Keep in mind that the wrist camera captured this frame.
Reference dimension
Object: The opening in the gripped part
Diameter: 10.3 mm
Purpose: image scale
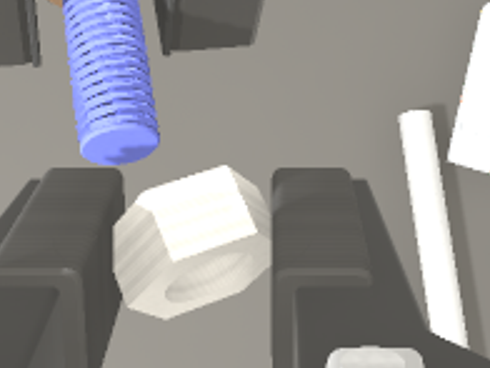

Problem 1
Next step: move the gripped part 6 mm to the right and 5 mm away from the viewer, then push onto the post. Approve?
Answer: No. That move goes the wrong way. Swing the gripped part's back end 13° to the left, pivoting on its leading end. Move the gripped part 6 mm to the left and 5 mm away from the viewer. Then guide it straight on.
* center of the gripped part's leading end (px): (180,210)
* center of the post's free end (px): (120,147)
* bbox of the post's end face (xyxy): [80, 127, 159, 165]
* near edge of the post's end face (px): (116,128)
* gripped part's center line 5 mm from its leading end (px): (197,249)
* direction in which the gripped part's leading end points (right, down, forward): [-0.40, -0.80, 0.45]
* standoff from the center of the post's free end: 12 mm
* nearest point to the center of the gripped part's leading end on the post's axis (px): (132,237)
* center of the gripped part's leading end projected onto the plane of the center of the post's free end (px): (165,119)
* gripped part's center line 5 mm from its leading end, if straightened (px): (187,252)
